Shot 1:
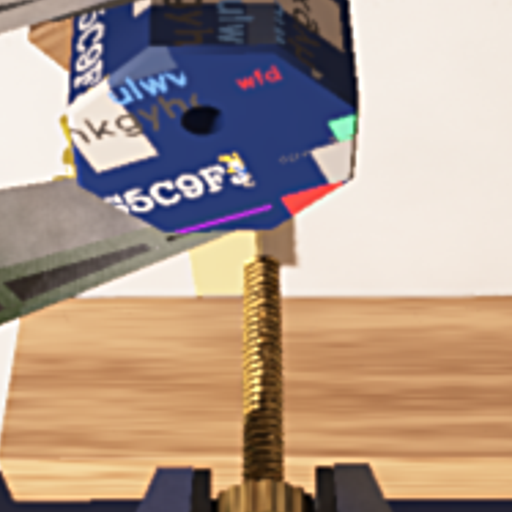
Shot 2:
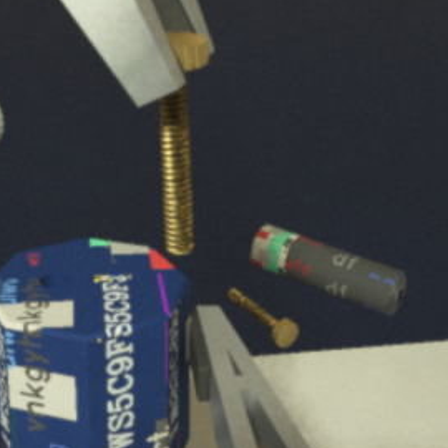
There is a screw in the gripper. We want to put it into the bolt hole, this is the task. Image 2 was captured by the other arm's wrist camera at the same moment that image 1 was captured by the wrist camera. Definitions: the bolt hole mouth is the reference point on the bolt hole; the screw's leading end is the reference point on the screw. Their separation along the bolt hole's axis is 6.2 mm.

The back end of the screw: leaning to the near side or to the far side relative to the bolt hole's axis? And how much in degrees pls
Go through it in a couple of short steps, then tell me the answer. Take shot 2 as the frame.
Tip at (179, 249)
30 mm back along its center line: (172, 86)
If it were straight, that would be at (180, 85)
The difference has a component of 0.8 px to the near side
At about 1.64 px/mm, that's 0.8 / 1.64 = 0.5 mm
Its back end leans asin(0.5 / 30) = 1° that way, so its tip points to the far side
Answer: near side, 1°

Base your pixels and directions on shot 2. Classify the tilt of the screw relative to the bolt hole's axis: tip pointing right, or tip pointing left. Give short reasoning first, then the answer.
Tip at (179, 249)
30 mm back along its center line: (172, 86)
If it were straight, that would be at (180, 85)
The difference has a component of 7.4 px left
At about 5.97 px/mm, that's 7.4 / 5.97 = 1.2 mm
Its back end leans asin(1.2 / 30) = 2° that way, so its tip points right
Answer: right

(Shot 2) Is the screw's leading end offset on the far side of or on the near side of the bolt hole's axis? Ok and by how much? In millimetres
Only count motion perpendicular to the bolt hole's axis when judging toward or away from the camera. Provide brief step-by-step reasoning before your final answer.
Shot 2: tip at (179, 249), bolt hole at (54, 280)
Shot 1: tip at (262, 264), bolt hole at (203, 120)
Let g be the gap along the axis, d the offset away from shot 2's camera, and s the offset to the right in shot 2
s ≈ 22.4 mm
In shot 2 it looks 4.3 mm out along the axis: 0.89 g + 0.46 d - 0.04 s = 4.3
In shot 1 it looks 7.4 mm across the axis (right is positive): 0.93 d + 0.36 s = 7.4
Solving: g = 6.2 mm, d = -0.7 mm
Answer: near side, 0.7 mm

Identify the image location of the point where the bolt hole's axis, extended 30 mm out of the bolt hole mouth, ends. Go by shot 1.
(205, 331)

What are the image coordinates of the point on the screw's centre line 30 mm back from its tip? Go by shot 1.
(263, 473)

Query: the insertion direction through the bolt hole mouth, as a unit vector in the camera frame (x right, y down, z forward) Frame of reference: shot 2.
[0.02, 0.96, 0.28]

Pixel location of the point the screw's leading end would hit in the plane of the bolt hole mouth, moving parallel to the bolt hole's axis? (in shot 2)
(179, 280)

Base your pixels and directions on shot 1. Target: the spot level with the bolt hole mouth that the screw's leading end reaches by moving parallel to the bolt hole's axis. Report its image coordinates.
(260, 226)

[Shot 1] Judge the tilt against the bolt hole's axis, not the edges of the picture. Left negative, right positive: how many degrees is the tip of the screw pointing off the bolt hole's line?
2°

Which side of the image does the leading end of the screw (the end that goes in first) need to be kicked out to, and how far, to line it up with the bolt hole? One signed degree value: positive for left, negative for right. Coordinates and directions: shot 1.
2°
